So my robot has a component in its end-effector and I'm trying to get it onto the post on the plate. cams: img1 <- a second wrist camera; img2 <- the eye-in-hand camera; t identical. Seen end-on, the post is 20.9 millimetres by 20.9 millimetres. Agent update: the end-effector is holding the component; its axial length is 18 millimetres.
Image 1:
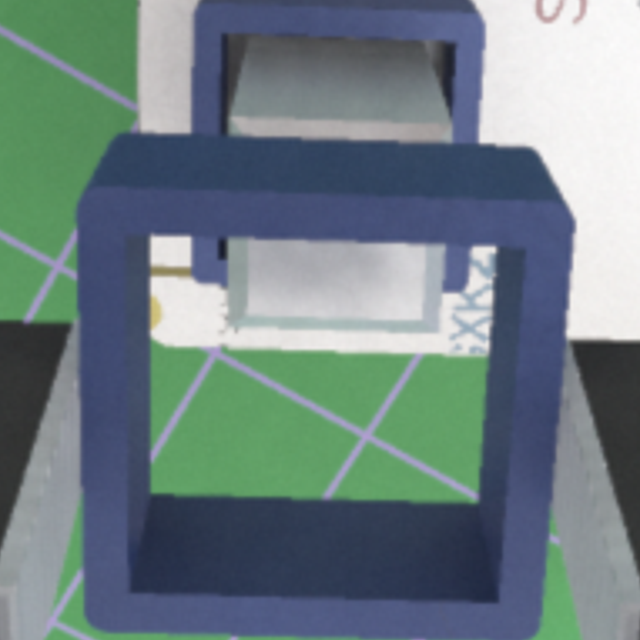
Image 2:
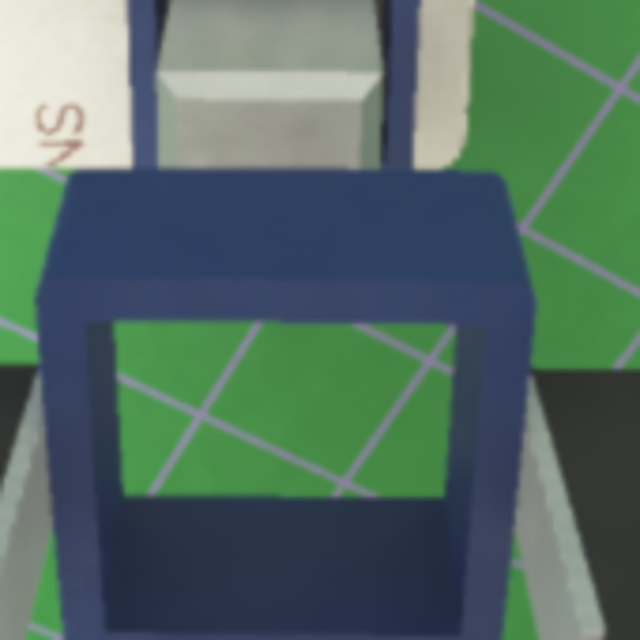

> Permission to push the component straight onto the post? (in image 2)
Yes. It's lined up and straight, so guide it straight on.
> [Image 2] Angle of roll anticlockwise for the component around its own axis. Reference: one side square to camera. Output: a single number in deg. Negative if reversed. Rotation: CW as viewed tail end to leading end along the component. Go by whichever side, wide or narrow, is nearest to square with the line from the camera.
0
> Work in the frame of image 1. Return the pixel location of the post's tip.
(337, 233)
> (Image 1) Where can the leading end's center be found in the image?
(319, 344)
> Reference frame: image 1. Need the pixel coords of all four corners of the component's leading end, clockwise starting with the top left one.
(106, 129), (545, 145), (513, 539), (111, 528)
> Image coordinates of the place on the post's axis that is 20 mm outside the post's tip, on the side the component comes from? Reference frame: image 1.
(339, 296)
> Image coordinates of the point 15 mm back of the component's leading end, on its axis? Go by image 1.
(319, 413)
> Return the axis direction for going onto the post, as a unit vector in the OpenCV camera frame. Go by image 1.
[-0.02, -0.37, 0.93]
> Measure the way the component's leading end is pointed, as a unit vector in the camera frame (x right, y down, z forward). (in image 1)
[-0.02, -0.36, 0.93]
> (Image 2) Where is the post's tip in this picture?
(268, 182)
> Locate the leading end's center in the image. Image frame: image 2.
(285, 357)
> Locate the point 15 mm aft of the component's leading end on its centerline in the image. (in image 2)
(284, 466)
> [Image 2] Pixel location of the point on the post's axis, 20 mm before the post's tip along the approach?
(265, 281)
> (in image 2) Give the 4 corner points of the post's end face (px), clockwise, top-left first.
(177, 98), (361, 100), (356, 263), (180, 262)
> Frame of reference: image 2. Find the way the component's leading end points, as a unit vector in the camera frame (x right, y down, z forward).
[-0.01, -0.56, 0.83]
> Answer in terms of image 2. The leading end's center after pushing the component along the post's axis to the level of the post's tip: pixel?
(286, 183)
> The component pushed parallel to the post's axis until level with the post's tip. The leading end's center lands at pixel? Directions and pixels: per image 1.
(320, 232)
